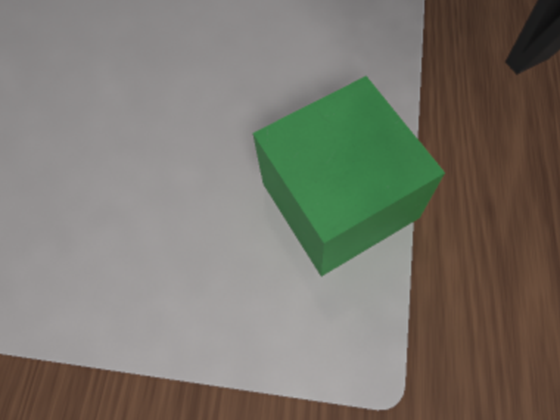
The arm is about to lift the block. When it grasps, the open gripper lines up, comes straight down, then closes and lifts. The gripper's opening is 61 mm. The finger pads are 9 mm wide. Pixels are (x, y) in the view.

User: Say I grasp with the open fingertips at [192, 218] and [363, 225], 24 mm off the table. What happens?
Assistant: A finger hits the block on the way in.
